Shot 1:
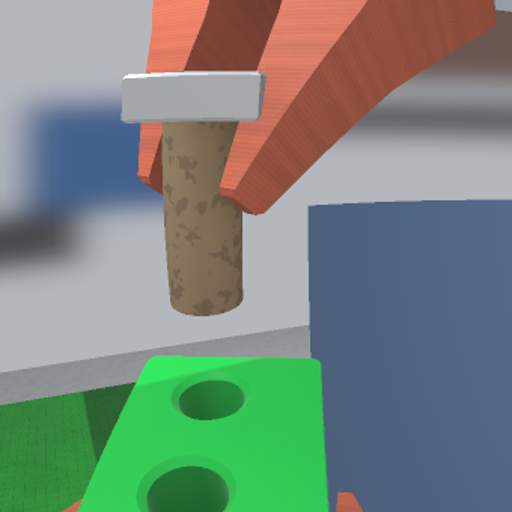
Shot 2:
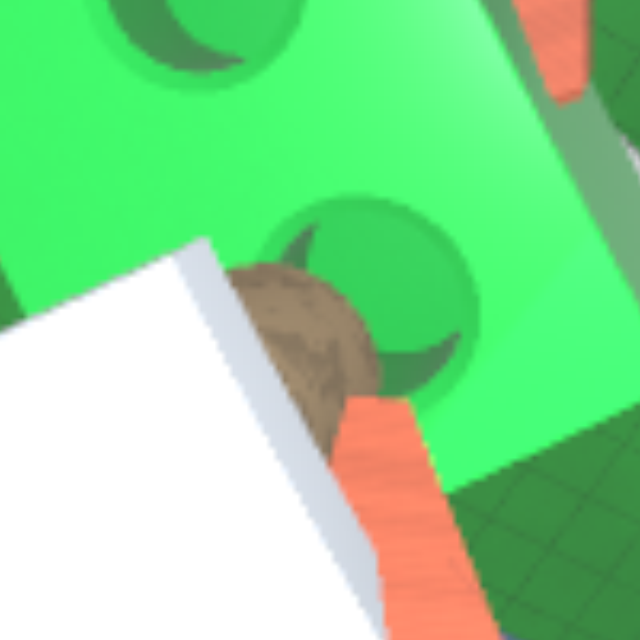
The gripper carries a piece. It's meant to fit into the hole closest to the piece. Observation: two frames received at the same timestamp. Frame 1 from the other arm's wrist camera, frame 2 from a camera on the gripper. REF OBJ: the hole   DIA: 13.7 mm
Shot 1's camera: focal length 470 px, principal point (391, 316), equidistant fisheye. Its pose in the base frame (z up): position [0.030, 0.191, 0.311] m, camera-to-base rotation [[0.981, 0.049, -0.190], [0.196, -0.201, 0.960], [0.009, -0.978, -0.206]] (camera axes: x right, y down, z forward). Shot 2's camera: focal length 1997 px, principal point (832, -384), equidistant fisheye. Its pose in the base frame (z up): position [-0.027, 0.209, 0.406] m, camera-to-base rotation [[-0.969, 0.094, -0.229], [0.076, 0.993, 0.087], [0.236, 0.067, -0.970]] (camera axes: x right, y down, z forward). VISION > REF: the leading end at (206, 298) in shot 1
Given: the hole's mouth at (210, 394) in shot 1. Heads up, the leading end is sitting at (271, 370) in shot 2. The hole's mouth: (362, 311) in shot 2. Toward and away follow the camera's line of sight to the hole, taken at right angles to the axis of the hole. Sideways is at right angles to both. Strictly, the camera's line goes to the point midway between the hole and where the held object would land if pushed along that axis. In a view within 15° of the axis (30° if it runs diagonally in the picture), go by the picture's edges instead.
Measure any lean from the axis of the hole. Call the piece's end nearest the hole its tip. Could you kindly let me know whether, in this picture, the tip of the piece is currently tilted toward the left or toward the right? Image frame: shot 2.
The tip is tilted toward the right.
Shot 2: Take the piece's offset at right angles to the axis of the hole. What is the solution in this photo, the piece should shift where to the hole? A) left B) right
B
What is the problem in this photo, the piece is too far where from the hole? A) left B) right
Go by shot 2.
A
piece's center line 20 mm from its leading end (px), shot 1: (202, 184)
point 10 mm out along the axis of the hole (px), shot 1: (204, 350)
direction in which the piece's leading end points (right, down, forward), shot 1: [-0.11, 0.89, 0.45]
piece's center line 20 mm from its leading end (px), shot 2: (185, 456)
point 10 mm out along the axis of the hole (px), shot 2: (339, 341)
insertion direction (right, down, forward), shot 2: [-0.09, 0.15, 0.98]
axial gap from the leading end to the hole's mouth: 21.3 mm
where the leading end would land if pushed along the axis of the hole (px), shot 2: (329, 303)
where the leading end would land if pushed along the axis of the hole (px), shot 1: (218, 398)
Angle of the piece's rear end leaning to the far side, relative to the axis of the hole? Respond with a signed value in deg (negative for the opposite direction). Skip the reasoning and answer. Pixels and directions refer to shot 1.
-1
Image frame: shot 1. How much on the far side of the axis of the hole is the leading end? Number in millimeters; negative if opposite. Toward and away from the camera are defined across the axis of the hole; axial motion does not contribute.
-1.9
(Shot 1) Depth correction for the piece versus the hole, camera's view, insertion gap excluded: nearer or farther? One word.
farther
